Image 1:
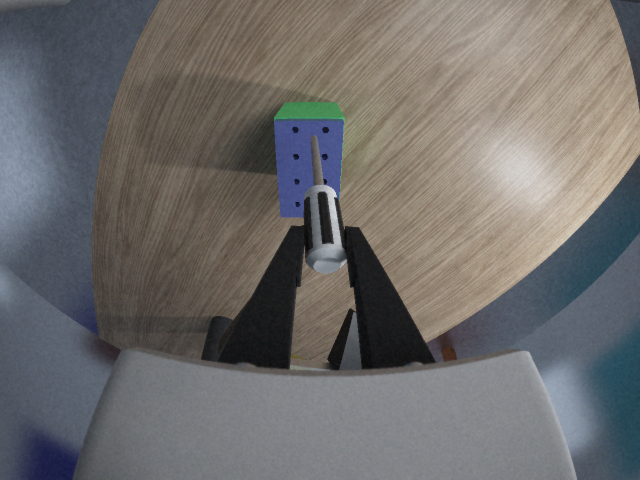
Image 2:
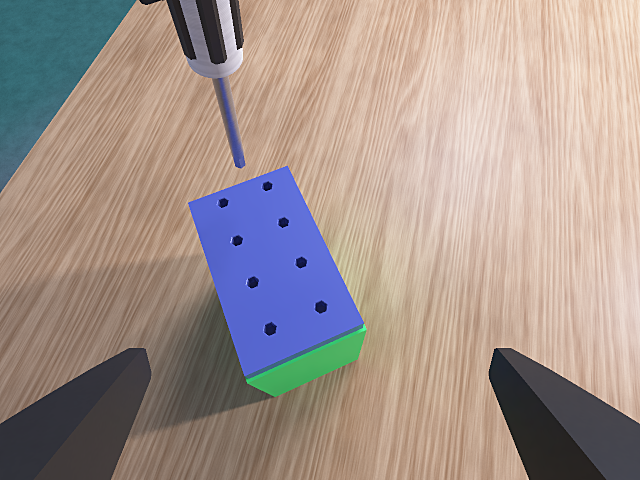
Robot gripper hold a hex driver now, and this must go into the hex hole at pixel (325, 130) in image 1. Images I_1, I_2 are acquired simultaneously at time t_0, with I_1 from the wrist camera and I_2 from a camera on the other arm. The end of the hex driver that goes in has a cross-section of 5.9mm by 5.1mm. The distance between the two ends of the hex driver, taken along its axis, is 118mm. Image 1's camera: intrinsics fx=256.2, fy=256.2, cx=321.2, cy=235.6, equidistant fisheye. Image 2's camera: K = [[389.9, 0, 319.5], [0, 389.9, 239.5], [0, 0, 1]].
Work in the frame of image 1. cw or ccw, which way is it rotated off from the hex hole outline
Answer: ccw
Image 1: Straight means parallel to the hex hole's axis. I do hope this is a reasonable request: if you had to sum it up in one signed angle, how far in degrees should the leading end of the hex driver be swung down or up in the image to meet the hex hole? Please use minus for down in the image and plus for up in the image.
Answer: -10.5°
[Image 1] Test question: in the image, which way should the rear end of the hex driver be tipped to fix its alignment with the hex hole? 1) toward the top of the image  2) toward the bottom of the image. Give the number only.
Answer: 1
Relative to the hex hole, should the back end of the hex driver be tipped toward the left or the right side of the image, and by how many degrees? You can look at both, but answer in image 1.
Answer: Toward the left side, 2.9 degrees
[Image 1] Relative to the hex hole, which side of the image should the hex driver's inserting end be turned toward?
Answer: Right
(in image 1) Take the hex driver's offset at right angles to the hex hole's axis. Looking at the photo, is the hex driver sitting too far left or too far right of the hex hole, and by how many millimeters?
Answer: Too far left, 10 mm
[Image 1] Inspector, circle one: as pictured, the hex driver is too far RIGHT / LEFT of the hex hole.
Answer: Left
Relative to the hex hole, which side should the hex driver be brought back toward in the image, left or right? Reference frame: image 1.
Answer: Right
